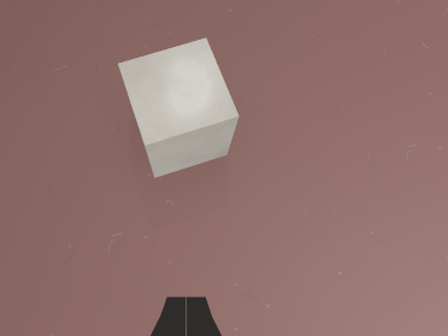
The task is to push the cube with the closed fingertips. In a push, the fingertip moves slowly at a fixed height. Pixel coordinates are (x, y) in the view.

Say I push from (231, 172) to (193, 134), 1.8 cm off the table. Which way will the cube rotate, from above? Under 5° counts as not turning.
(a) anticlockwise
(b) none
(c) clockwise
b
